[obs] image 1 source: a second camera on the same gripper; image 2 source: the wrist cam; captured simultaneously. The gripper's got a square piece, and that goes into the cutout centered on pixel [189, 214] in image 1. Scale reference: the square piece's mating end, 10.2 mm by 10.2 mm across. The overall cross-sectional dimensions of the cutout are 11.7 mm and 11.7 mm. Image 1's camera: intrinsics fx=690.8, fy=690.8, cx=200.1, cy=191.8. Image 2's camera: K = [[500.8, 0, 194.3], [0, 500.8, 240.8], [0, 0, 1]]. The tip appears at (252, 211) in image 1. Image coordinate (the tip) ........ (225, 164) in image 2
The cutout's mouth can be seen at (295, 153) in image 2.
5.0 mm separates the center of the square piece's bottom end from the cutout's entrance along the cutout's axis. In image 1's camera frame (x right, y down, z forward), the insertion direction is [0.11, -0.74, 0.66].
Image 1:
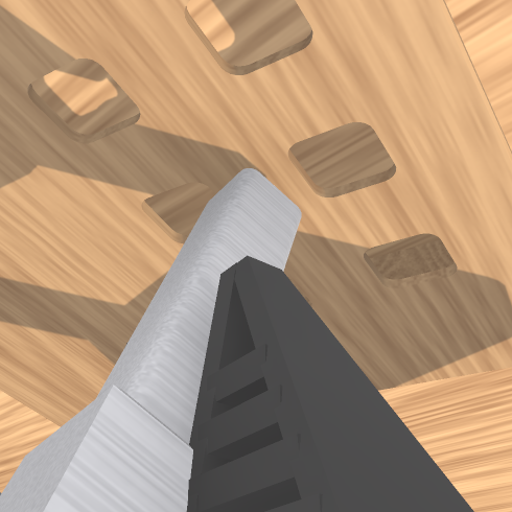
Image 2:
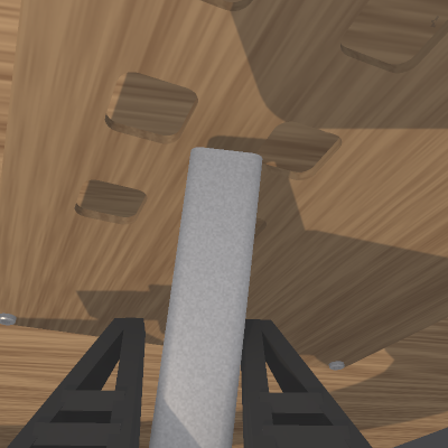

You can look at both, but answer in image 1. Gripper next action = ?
Swing the square piece's tail end 11.9 degrees right and 16.7 degrees to the far side, pivoting on its tip. Turn it 21.4 degrees clockwise, as seen from its tail end. Move the square piece 9 mm left and 8 mm to the far side. Then guide it straight in.
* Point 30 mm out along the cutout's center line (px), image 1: (160, 407)
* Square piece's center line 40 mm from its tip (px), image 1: (146, 447)
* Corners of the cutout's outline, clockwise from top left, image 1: (134, 202), (201, 178), (244, 226), (179, 247)
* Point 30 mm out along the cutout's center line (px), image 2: (321, 330)
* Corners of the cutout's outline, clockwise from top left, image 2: (282, 117), (348, 138), (306, 183), (246, 166)
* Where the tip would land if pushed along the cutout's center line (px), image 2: (224, 139)
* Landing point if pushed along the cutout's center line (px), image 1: (255, 184)

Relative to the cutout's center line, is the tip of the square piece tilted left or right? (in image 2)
Right

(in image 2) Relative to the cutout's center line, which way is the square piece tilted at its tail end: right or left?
Left
